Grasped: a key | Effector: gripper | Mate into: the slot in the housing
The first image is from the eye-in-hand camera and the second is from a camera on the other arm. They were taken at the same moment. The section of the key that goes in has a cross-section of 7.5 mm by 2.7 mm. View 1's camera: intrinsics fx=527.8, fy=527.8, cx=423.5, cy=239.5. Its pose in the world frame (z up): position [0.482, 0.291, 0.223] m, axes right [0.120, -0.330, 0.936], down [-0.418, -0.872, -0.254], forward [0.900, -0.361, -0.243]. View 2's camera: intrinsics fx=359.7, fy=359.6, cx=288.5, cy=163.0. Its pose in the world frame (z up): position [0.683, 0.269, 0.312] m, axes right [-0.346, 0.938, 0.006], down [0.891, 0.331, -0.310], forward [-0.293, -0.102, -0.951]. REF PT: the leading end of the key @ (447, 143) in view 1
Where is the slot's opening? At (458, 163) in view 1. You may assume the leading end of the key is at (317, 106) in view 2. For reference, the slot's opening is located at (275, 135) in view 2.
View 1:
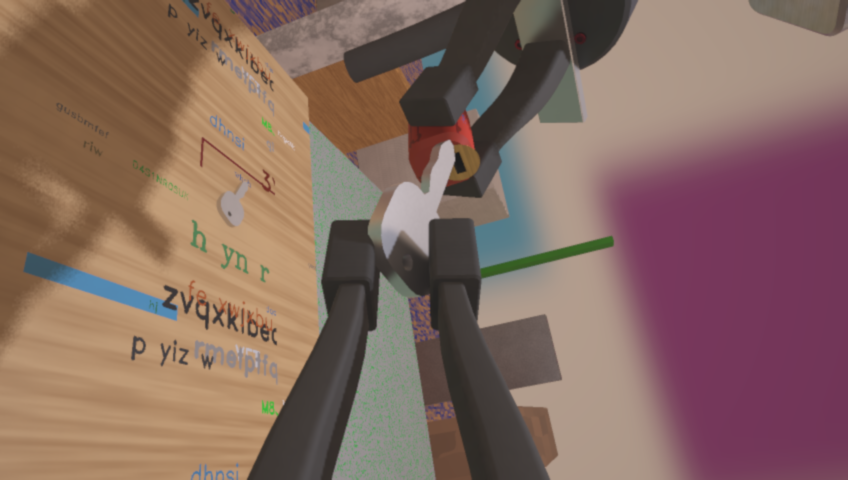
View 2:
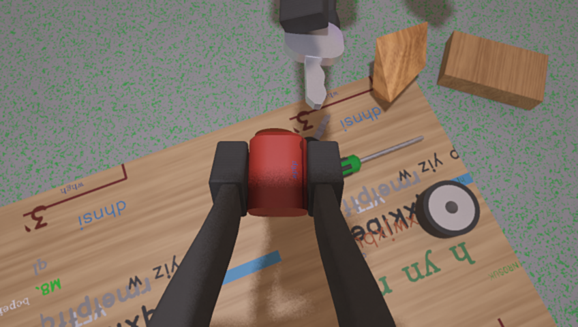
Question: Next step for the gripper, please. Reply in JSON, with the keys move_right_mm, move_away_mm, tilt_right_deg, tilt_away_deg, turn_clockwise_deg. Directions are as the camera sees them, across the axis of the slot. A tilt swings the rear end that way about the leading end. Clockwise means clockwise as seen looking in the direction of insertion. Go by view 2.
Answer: {"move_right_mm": -14.5, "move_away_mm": 0.3, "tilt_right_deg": 0, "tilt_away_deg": -18, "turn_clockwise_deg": 9}
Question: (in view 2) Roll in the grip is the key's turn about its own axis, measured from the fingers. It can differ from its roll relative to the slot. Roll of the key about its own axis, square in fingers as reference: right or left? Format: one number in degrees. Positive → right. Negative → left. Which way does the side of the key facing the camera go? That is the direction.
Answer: 30
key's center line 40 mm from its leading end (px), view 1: (405, 251)
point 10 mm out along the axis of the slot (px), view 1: (460, 182)
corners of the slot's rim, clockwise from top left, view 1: (449, 154), (459, 151), (466, 171), (457, 174)
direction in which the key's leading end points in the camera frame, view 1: [0.27, -0.74, 0.62]
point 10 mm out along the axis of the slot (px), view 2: (275, 108)
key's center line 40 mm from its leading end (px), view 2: (313, 35)
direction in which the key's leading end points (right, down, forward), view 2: [0.00, 0.82, -0.57]
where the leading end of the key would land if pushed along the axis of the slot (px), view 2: (318, 134)
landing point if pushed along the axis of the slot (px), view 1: (445, 124)
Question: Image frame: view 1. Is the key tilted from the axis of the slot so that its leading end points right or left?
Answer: right
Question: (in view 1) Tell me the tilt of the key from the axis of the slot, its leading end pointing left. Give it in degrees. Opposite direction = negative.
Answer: -18
